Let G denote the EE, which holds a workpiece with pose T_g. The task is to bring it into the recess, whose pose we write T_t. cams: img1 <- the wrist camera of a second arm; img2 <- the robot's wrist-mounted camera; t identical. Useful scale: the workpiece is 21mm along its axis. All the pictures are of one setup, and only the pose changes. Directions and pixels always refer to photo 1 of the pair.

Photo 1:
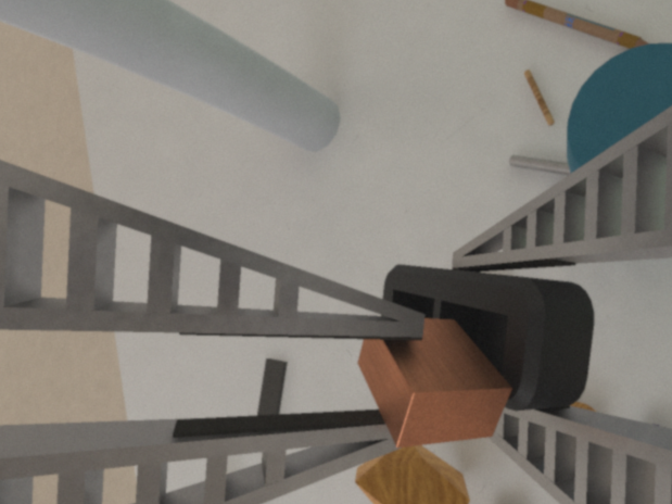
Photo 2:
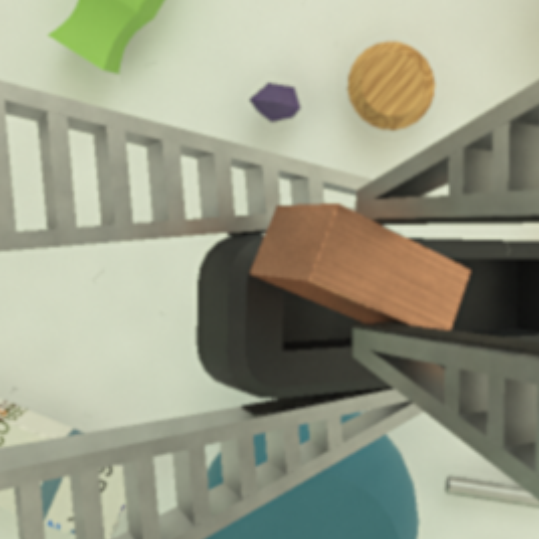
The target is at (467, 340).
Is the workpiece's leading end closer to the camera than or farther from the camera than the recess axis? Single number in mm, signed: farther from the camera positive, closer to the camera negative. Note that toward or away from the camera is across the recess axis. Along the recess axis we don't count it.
-6.7
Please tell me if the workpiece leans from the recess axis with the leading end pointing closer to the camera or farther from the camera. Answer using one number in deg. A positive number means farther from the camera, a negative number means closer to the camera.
1
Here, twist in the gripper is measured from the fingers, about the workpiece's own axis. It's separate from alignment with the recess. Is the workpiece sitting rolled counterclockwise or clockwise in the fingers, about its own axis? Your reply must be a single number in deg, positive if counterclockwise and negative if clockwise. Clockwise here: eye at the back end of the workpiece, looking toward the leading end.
-22
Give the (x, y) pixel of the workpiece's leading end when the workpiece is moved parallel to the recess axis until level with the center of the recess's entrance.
(482, 373)

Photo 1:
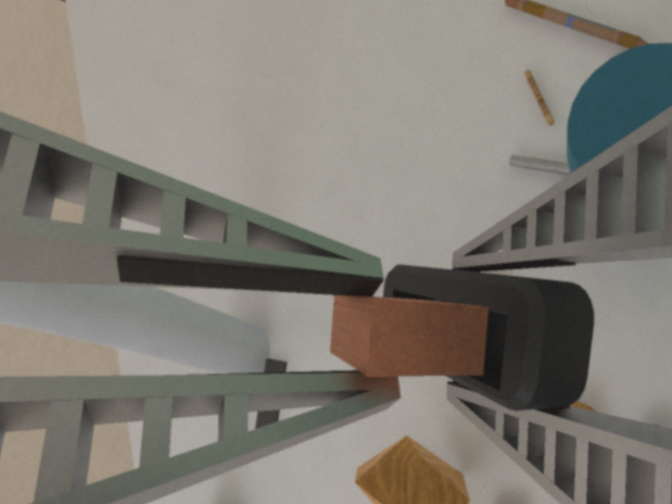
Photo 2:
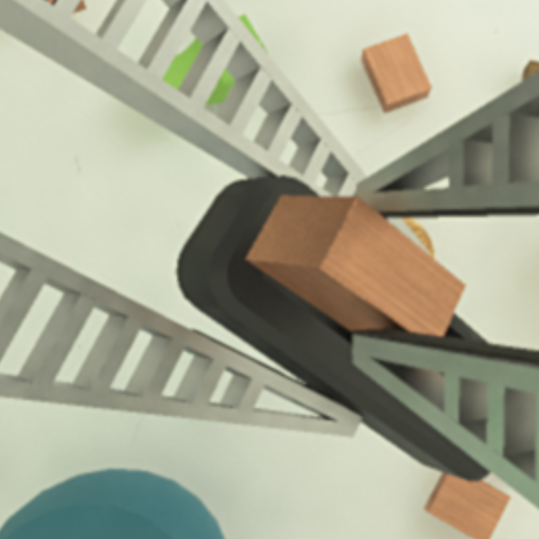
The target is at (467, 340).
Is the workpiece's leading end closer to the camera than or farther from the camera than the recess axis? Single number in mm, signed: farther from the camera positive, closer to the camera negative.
-12.4
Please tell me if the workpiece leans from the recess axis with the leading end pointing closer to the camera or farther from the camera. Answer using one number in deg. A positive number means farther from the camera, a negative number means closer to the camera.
-2
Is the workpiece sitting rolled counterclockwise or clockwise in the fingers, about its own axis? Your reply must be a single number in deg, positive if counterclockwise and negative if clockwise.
-30
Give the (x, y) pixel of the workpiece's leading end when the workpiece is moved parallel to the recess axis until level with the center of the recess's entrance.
(496, 334)

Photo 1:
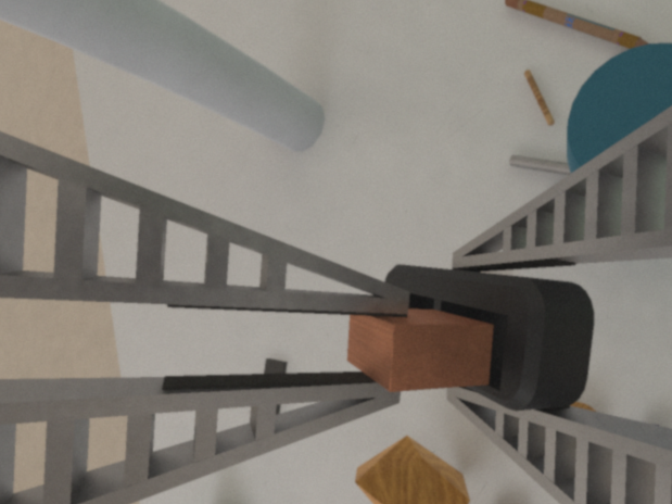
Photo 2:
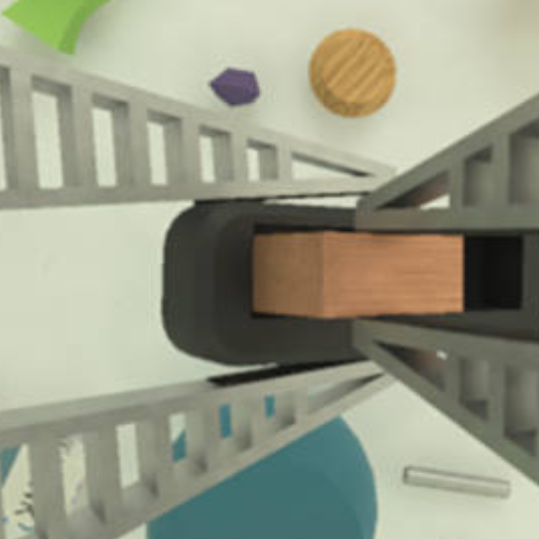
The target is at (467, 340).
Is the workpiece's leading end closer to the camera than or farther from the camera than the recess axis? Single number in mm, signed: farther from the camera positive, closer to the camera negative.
-4.1
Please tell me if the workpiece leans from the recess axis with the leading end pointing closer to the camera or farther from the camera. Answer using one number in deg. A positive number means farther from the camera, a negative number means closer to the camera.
0
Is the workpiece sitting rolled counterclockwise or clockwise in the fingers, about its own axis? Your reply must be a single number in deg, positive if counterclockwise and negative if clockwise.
0
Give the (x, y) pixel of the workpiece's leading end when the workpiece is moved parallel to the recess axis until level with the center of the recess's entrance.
(476, 343)

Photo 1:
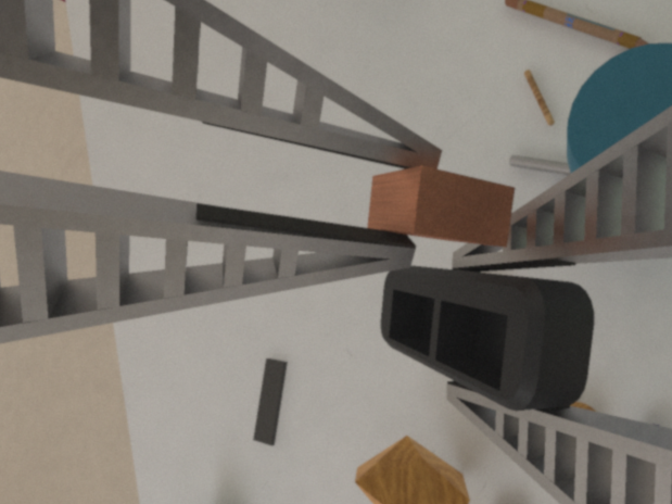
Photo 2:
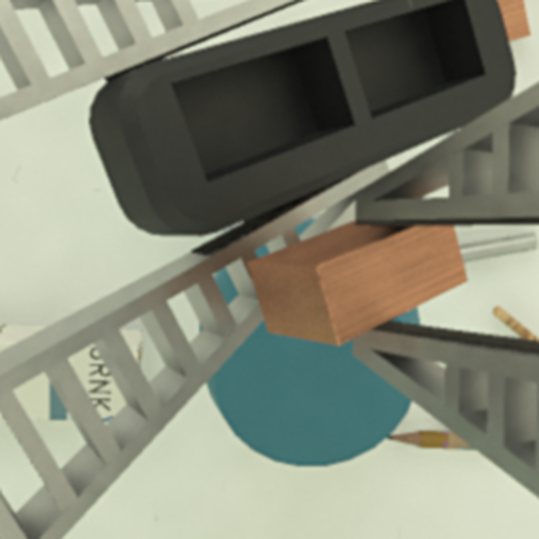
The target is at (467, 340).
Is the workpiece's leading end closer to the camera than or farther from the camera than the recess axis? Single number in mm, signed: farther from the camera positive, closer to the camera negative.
-2.0
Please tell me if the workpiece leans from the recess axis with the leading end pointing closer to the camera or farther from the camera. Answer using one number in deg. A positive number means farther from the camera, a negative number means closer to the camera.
0
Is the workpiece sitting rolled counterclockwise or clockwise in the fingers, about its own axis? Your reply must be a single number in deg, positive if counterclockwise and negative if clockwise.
20
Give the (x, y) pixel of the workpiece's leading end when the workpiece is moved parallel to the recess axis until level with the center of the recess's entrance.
(483, 218)

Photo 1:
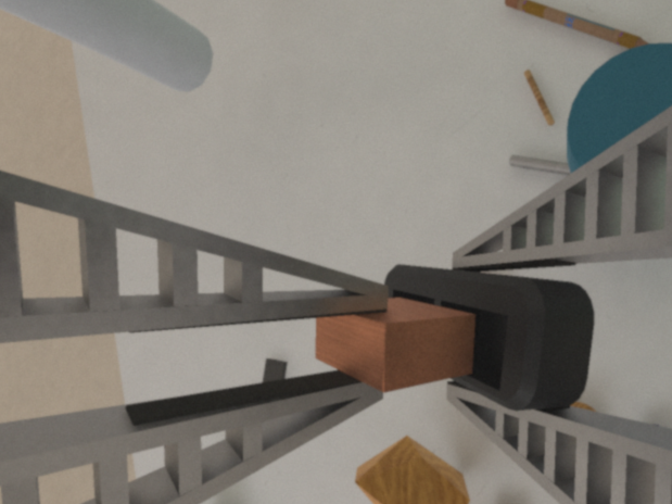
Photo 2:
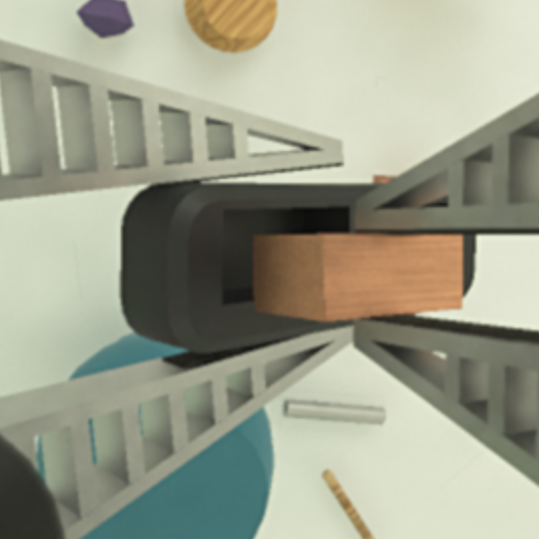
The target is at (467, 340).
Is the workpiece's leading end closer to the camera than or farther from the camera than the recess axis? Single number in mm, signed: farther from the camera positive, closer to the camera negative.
-2.1
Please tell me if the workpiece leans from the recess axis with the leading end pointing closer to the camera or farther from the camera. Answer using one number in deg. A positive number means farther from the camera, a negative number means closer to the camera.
11
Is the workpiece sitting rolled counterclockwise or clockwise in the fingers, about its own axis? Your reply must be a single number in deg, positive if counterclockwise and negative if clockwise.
2
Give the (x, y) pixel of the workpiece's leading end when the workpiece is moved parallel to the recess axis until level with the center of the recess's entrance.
(471, 333)

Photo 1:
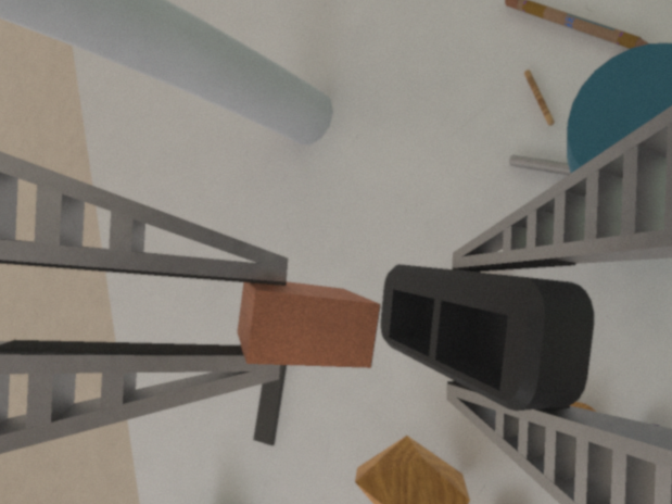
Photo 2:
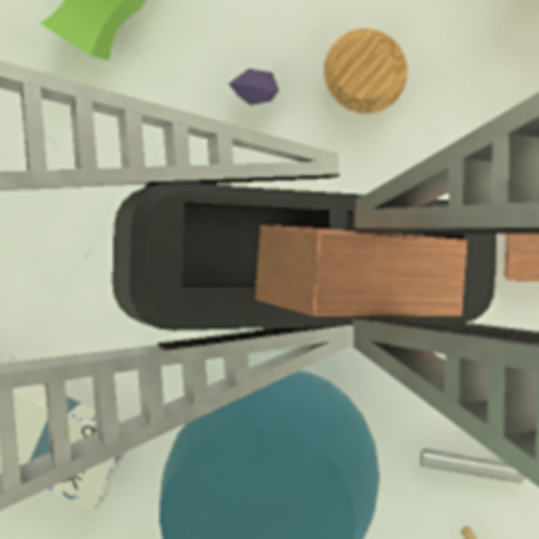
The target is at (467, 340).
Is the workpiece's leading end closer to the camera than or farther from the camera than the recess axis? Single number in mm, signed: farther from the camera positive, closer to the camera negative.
1.7
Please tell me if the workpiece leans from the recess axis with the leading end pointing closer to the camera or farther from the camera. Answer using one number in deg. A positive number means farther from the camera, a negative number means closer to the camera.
-1
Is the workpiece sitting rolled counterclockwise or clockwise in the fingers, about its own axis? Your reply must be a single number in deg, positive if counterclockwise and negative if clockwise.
-2
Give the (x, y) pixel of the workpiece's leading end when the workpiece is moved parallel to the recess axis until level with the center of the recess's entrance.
(463, 327)
